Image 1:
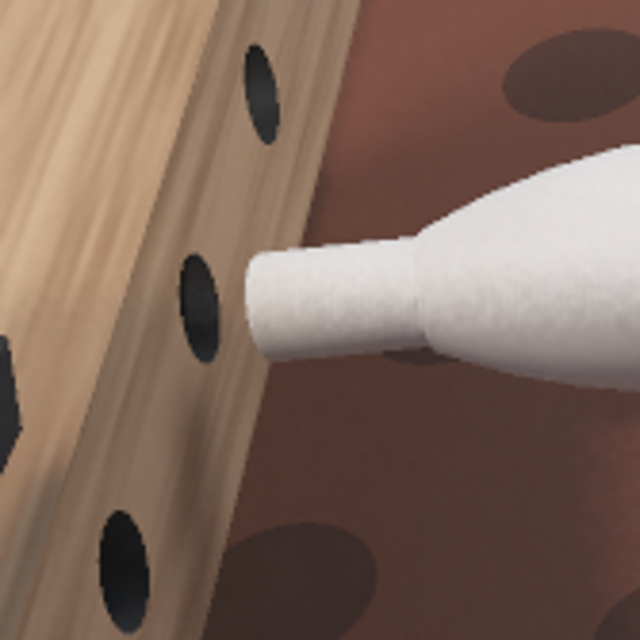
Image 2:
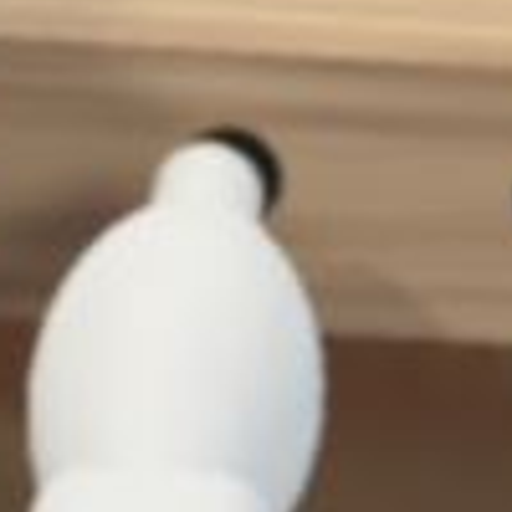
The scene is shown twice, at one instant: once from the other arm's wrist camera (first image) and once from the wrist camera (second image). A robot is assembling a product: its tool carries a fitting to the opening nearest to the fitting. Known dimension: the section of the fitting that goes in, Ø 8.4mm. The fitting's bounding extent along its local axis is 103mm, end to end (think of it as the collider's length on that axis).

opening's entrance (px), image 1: (200, 308)
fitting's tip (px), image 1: (263, 308)
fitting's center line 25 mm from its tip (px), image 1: (589, 275)
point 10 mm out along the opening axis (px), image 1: (328, 295)
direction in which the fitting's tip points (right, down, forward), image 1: [-0.99, 0.10, 0.05]
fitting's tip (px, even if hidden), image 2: (208, 194)
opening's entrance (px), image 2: (230, 177)
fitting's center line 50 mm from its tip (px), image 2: (164, 485)
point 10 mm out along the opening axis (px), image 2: (223, 225)
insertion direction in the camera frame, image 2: [-0.07, -0.56, 0.83]
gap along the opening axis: 5.4 mm
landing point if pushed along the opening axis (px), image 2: (212, 169)
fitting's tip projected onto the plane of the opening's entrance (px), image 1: (194, 315)

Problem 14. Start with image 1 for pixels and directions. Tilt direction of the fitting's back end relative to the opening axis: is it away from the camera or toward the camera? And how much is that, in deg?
0 degrees

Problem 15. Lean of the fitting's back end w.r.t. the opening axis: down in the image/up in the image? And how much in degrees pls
0 degrees

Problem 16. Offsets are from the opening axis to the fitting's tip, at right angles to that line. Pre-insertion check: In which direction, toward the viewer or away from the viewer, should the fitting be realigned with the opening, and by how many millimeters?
Away from the viewer, 1.5 mm

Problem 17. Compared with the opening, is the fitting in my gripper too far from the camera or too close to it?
It's too close to the camera.
